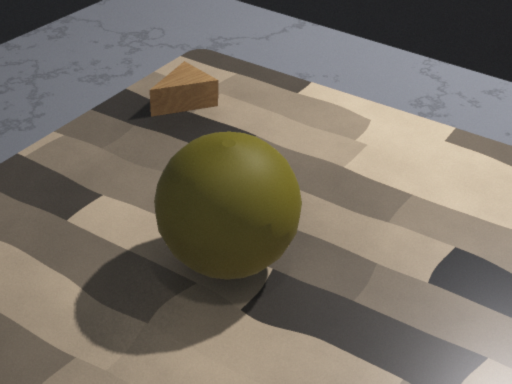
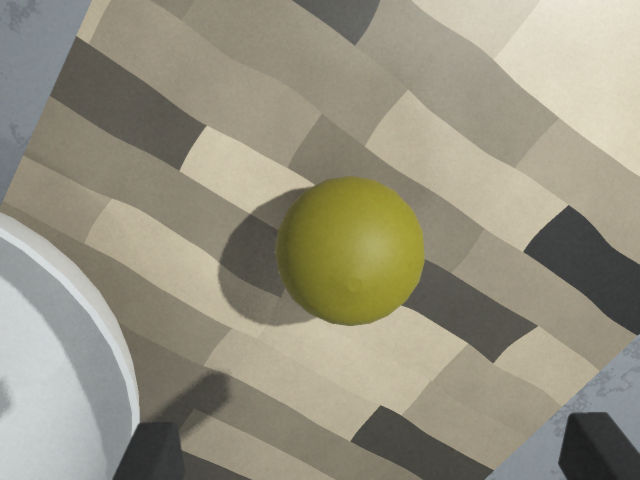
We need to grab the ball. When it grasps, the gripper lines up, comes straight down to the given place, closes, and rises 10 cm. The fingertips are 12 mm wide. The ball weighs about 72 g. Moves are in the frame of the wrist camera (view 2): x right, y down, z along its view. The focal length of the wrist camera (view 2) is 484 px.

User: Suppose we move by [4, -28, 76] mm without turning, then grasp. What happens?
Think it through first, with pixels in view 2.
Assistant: Open fingertips: [253, 282] and [469, 277]
Their height above the table: 57 mm
Way in: clear.
The fingers overlap it by 4 mm from their tips.
They meet a corner or a slope.
That's too steep for friction to hold.
Answer: It slips out of the fingers as they lift.
